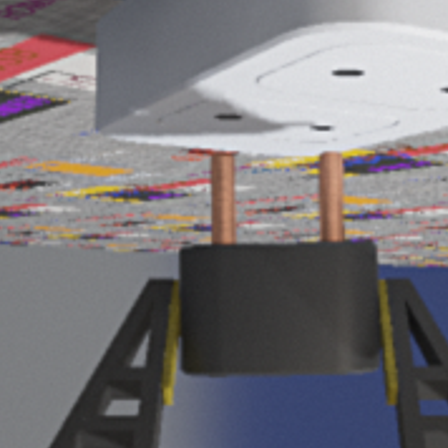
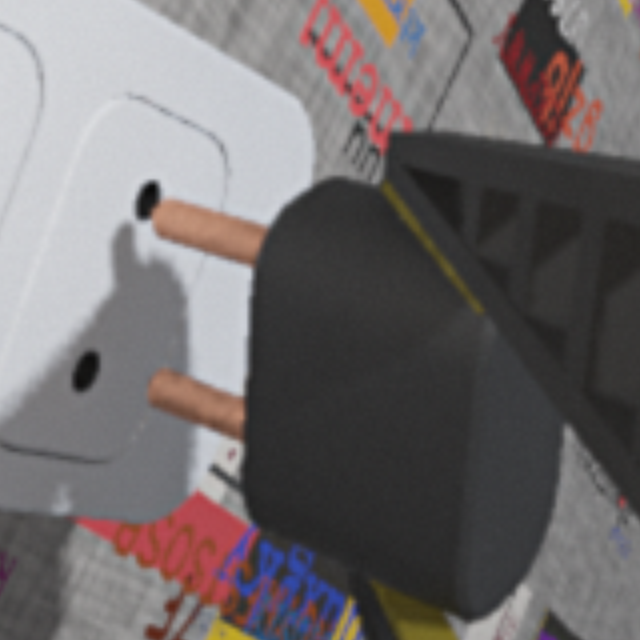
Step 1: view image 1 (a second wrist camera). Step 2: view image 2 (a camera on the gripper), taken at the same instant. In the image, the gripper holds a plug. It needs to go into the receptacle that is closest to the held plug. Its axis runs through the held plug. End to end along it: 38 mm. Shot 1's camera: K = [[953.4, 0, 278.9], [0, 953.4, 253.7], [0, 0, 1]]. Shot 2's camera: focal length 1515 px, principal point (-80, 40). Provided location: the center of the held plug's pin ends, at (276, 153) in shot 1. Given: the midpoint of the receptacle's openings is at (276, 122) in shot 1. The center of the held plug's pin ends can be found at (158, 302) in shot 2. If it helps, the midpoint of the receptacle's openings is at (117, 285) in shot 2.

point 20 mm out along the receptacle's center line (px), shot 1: (274, 235)
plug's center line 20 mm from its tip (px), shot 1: (278, 266)
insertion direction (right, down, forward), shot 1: [0.01, -1.00, 0.05]
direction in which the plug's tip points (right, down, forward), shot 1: [-0.02, -1.00, 0.03]
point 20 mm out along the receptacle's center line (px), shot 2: (281, 352)
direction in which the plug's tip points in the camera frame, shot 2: [-0.72, -0.18, 0.67]
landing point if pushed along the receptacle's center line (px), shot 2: (116, 285)
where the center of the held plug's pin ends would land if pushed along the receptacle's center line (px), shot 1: (276, 122)

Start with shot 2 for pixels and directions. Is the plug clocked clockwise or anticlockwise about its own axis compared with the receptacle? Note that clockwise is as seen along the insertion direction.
anticlockwise
